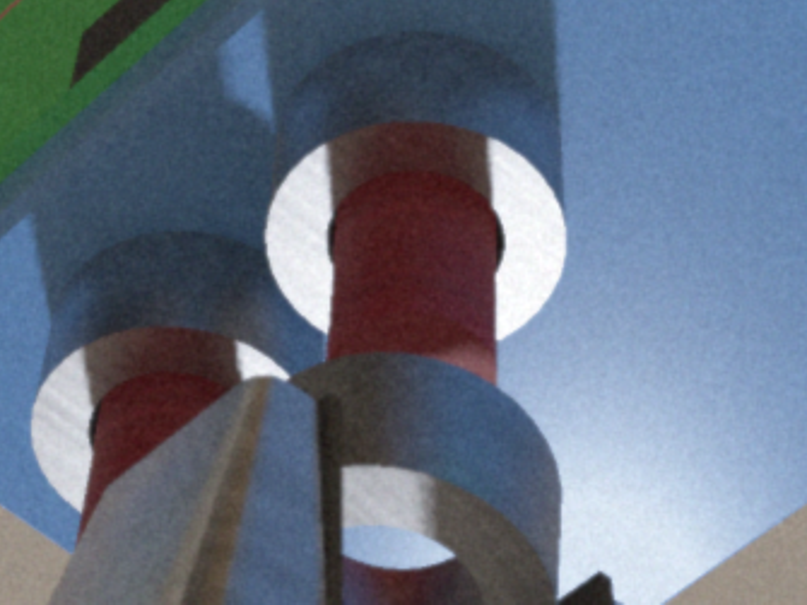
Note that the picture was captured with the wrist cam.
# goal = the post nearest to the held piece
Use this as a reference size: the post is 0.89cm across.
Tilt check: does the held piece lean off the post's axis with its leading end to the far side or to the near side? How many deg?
far side, 5°
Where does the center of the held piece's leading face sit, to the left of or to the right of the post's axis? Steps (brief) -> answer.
Leading end at (394, 487), post at (411, 379)
Gap along the axis ≈ 6.9 mm
Pushed straight on, it lands at (398, 389)
Its miss has a component of 12.2 px left
Scale that way ≈ 19.51 px/mm
Offset = 12.2 / 19.51 = 0.6 mm
=> left
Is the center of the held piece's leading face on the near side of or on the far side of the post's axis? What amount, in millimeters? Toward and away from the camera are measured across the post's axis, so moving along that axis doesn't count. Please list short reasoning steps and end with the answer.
Leading end at (394, 487), post at (411, 379)
Gap along the axis ≈ 6.9 mm
Pushed straight on, it lands at (398, 389)
Its miss has a component of 11.3 px to the far side
Scale that way ≈ 14.96 px/mm
Offset = 11.3 / 14.96 = 0.8 mm
=> far side, 0.8 mm
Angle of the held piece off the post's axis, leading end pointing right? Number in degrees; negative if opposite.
3
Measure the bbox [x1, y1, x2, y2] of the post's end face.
[325, 312, 497, 443]
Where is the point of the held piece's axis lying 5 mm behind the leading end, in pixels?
(385, 557)
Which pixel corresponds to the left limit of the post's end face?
(324, 375)
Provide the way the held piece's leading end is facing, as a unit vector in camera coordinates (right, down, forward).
[0.08, -0.37, 0.92]
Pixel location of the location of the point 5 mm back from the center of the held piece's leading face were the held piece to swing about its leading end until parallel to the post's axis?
(391, 565)
